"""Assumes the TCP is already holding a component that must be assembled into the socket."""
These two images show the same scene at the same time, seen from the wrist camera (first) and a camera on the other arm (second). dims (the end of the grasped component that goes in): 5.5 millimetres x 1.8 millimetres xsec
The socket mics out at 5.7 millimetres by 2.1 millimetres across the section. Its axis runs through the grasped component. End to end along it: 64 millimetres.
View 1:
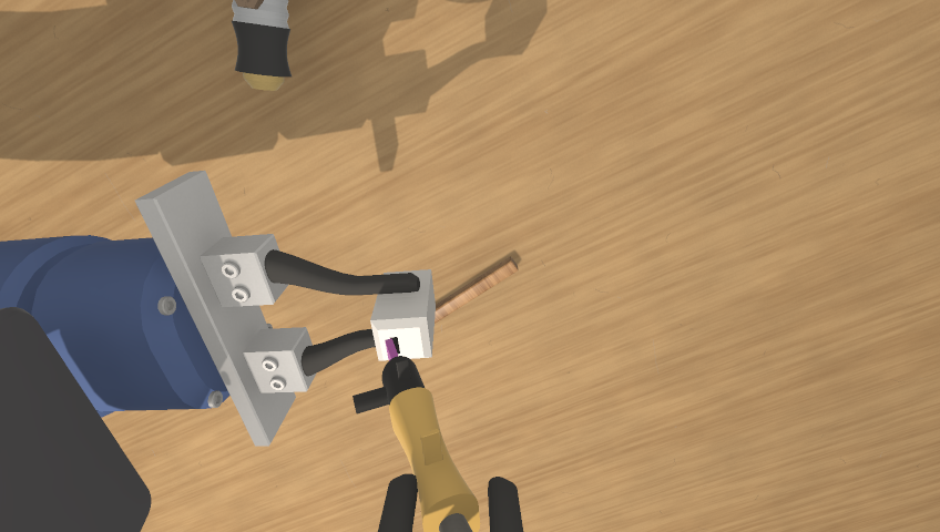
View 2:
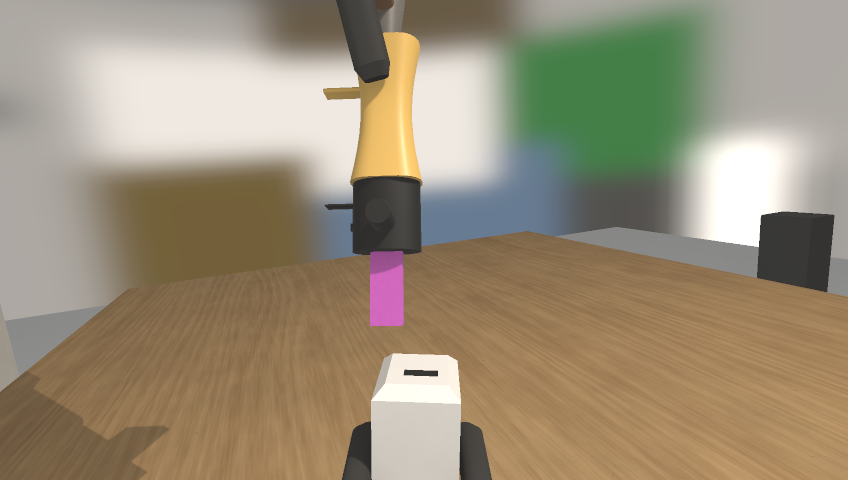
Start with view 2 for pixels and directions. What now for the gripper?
Swing the component's back end 19° towards the camera, pivoting on its tip. Move the component 5.7 mm right and 0.9 mm towards the camera. Then guide it straight in.

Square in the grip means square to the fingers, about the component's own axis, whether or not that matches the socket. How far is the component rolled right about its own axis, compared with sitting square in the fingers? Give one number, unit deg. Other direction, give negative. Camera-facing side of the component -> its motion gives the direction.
7
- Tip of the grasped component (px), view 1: [389, 347]
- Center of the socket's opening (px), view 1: [395, 345]
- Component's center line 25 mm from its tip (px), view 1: [413, 414]
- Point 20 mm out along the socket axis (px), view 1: [385, 400]
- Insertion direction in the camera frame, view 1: [-0.02, -0.48, 0.87]
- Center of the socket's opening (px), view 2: [420, 373]
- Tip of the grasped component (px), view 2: [387, 325]
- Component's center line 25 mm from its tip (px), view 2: [386, 181]
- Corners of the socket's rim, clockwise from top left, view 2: [404, 369], [438, 370], [438, 376], [403, 375]
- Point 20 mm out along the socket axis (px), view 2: [422, 256]
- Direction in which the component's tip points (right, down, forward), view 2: [0.02, 0.99, -0.17]
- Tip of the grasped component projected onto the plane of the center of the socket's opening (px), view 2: [387, 370]
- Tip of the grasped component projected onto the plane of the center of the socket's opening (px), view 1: [393, 328]
